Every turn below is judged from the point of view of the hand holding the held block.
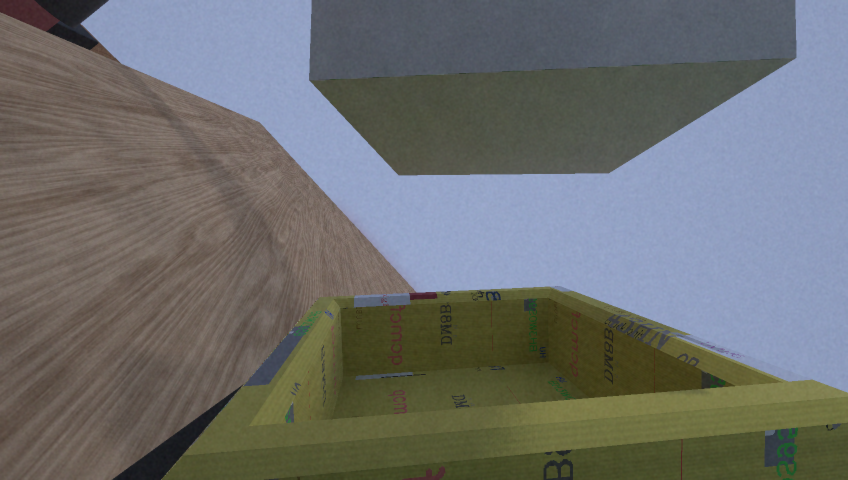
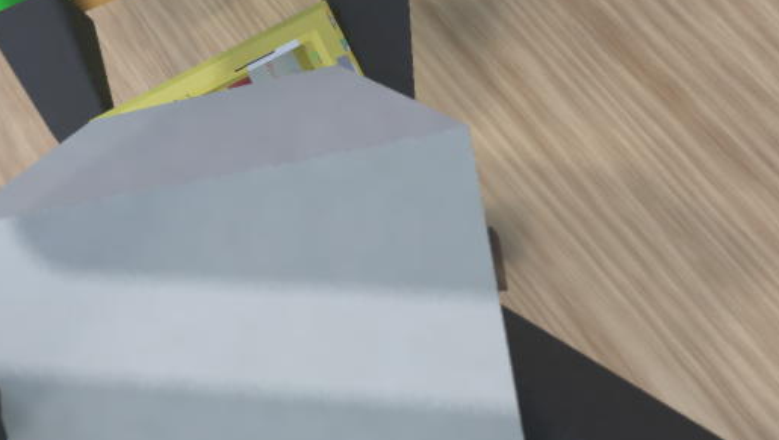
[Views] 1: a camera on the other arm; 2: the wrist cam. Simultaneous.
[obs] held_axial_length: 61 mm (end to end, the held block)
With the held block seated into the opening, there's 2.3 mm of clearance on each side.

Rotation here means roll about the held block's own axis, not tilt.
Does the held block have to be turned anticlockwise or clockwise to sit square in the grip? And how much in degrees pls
14 degrees clockwise
